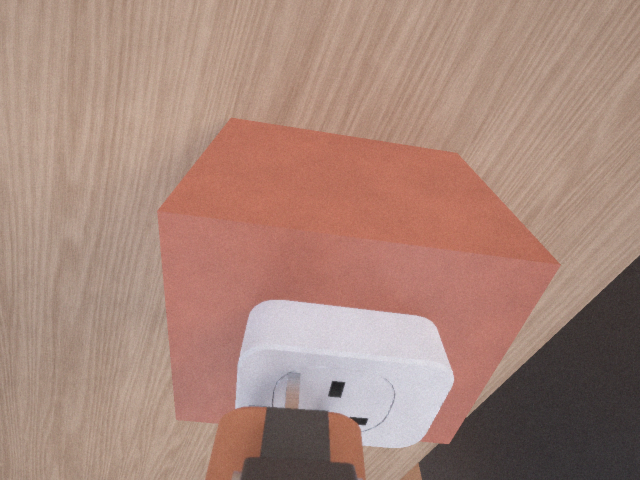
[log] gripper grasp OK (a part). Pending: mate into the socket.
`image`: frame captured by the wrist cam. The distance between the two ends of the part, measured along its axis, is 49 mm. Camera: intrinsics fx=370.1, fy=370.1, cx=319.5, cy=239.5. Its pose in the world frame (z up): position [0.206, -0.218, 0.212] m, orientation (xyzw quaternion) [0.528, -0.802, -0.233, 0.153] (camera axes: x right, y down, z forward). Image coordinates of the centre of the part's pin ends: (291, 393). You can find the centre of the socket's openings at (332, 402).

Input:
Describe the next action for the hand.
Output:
Twist the part 2° clockwise, as seen from its rear end. Move the part 1.4 cm right and 0.6 cm to the far side. Then push it straight in.

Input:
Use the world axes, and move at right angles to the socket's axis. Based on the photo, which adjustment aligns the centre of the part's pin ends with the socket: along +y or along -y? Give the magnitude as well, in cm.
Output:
-y, 1.0 cm

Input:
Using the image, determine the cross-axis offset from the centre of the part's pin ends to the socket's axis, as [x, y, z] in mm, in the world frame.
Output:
[-11.7, -10.3, 0.0]

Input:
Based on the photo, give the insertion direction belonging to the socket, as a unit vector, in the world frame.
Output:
[0.00, 0.00, -1.00]
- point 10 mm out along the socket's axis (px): (333, 430)
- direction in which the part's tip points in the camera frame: [0.00, -0.54, 0.84]
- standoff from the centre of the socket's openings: 0.1 cm
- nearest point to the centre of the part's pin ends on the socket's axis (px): (332, 405)
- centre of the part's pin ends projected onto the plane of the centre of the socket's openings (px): (291, 390)
